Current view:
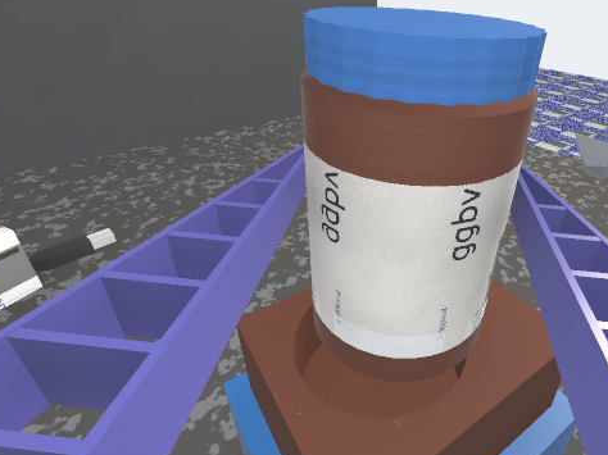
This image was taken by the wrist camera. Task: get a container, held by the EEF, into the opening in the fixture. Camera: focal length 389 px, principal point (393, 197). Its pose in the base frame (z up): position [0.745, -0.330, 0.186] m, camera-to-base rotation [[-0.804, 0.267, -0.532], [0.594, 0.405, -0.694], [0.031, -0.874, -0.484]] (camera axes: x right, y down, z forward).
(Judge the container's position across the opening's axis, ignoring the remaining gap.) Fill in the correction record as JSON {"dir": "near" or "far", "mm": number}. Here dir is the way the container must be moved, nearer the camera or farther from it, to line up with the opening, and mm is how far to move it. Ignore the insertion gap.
{"dir": "near", "mm": 6.3}

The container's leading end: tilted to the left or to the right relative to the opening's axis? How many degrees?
left, 2°

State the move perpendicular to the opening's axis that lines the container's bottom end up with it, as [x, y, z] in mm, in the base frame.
[7.9, 1.8, 0.0]

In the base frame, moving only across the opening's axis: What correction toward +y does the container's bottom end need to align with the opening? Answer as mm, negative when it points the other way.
1.8

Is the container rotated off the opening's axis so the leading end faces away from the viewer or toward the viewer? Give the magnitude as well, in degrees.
away, 1°

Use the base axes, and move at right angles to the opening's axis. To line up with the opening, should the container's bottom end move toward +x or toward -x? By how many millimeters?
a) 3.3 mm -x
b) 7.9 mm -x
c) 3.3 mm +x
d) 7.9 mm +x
d

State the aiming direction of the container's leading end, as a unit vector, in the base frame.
[0.01, -0.04, -1.00]

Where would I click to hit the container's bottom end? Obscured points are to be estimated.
(396, 311)

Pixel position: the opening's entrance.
(381, 334)

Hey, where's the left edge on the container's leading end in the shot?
(321, 306)

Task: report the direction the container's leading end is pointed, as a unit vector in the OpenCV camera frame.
[-0.06, 0.86, 0.50]

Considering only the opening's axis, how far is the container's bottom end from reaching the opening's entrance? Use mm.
5.2 mm

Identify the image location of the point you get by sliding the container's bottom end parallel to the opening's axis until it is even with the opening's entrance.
(396, 321)
